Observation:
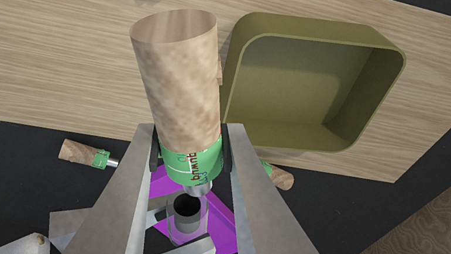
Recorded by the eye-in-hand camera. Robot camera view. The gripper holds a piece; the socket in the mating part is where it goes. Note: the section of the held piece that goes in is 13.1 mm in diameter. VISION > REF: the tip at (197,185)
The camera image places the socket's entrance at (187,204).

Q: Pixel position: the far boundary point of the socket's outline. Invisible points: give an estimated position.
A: (187,193)

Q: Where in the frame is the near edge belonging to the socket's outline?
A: (186,216)

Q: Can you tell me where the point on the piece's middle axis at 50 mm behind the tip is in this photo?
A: (183,91)

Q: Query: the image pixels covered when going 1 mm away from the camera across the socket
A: 1.8

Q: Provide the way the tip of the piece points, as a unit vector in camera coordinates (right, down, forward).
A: [0.12, 0.80, 0.59]

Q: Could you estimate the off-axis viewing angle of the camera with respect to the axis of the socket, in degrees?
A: 35°

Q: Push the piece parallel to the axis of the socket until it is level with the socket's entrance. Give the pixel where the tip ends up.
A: (197,207)

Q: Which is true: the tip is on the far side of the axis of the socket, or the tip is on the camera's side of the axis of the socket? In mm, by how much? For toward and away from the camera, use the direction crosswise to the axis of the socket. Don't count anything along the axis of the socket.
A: camera's side, 1.4 mm

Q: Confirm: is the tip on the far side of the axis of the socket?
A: no

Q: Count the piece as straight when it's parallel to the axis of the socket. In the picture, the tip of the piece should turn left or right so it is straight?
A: left

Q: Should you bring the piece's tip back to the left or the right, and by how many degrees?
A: The left, 7°

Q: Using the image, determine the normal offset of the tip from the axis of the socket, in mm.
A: 5.0 mm
